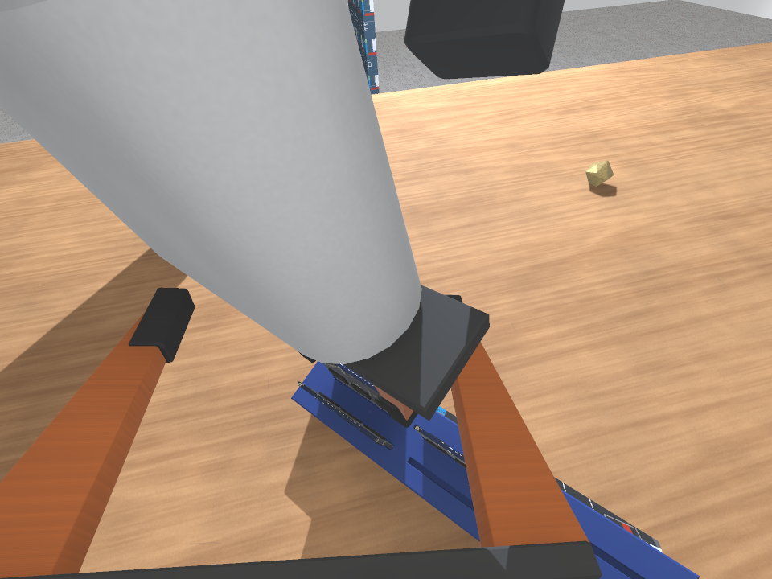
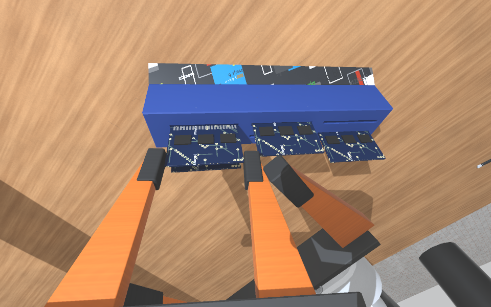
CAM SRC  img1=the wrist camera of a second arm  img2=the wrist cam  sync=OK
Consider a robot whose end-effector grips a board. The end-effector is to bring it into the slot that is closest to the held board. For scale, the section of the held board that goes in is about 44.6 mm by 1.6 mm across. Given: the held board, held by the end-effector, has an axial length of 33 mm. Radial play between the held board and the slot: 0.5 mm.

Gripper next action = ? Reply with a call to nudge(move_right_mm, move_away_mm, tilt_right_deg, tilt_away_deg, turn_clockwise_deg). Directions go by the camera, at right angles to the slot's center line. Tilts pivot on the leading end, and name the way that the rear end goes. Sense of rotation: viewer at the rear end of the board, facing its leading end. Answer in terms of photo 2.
nudge(0.0, 0.1, 0, 6, 0)
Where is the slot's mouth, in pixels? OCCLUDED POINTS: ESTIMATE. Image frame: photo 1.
(368, 398)
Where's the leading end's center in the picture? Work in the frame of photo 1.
(368, 398)
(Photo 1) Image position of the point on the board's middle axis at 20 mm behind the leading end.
(359, 384)
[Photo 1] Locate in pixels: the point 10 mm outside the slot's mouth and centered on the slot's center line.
(363, 393)
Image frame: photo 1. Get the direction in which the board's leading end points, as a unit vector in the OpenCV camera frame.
[0.16, 0.55, 0.82]
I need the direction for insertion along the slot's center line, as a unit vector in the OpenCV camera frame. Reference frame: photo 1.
[0.22, 0.47, 0.86]
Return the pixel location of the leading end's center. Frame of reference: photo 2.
(205, 126)
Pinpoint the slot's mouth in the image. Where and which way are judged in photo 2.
(205, 126)
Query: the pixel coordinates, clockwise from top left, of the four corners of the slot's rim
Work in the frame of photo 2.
(169, 125), (238, 123), (238, 126), (170, 128)
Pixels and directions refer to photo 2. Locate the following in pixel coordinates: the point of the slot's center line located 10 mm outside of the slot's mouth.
(205, 137)
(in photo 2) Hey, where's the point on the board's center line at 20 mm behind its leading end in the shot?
(205, 147)
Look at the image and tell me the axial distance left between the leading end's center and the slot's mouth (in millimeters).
0
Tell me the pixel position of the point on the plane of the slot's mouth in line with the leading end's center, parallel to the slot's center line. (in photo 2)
(205, 125)
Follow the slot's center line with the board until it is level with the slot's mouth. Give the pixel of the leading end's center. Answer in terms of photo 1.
(368, 398)
